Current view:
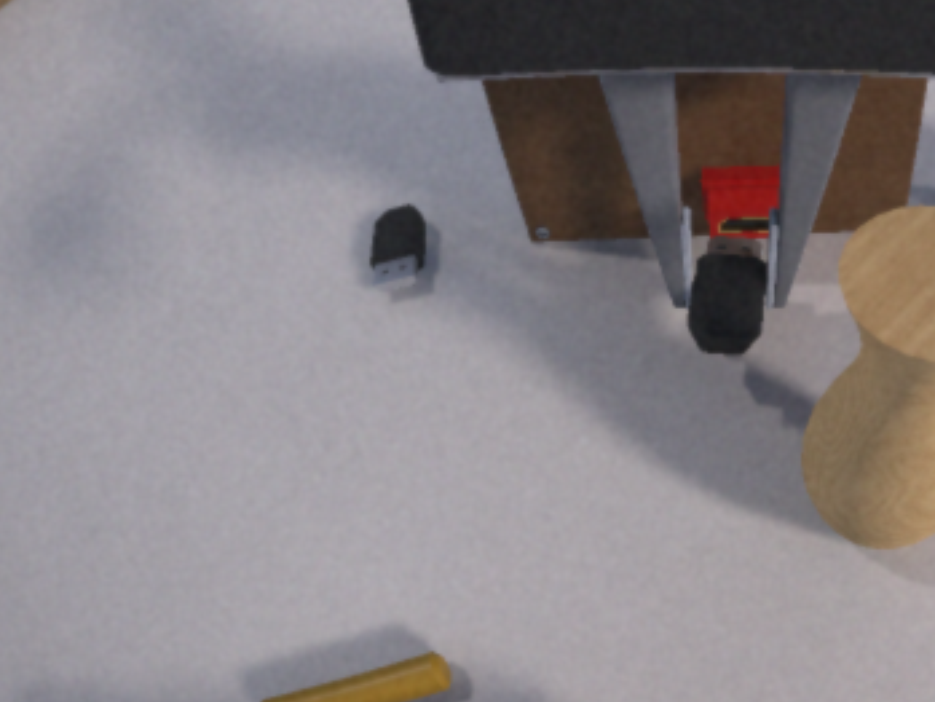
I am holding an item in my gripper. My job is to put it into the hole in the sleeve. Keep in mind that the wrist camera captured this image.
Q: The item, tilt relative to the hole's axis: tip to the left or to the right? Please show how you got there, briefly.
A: Tip at [735, 242]
30 mm back along its center line: [723, 334]
If it were straight, that would be at [736, 334]
The difference has a component of 12.5 px to the left
At about 4.32 px/mm, that's 12.5 / 4.32 = 2.9 mm
Its rear end leans asin(2.9 / 30) = 6° that way, so its tip points to the right
Final answer: right

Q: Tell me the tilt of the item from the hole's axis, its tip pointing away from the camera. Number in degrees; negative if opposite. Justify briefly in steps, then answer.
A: Tip at [735, 242]
30 mm back along its center line: [723, 334]
If it were straight, that would be at [736, 334]
The difference has a component of 0.2 px nearer to the camera
At about 2.61 px/mm, that's 0.2 / 2.61 = 0.1 mm
Its rear end leans asin(0.1 / 30) = 0° that way
Final answer: 0

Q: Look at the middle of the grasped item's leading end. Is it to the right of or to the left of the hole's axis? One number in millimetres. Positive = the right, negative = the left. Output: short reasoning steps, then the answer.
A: Tip at [735, 242], hole at [747, 224]
Gap along the axis ≈ 6.9 mm
Pushed straight in, it lands at [735, 224]
Its miss has a component of 12.3 px to the left
Scale that way ≈ 3.76 px/mm
Offset = 12.3 / 3.76 = 3.3 mm
Final answer: -3.3
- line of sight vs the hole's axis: 44 degrees
